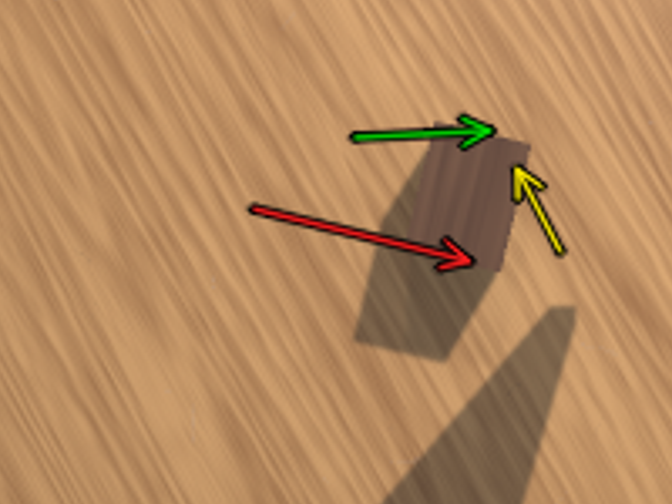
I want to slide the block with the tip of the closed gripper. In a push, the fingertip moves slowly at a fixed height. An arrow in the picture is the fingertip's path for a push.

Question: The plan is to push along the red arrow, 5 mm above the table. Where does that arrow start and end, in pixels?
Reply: From (253, 208) to (468, 260)

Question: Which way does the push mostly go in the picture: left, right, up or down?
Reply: right

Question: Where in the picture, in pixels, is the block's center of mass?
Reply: (468, 198)

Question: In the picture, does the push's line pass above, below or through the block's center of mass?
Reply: Below it

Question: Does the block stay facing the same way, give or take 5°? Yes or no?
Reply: No
